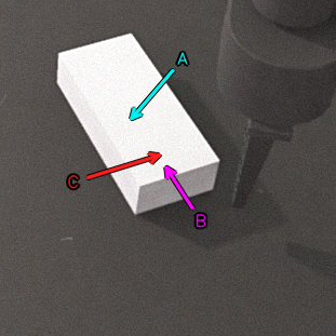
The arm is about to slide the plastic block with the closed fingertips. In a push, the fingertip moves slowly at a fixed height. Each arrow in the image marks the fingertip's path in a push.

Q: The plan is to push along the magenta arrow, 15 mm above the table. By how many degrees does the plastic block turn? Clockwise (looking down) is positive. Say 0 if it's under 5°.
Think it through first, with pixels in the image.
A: The push goes from (192, 208) to (166, 167).
In the image, it goes mostly up.
The center of mass is at (133, 119).
The push's line passes through the center of mass.
Pushing up, through the center of mass, slides it with almost no turn.
Answer: 0
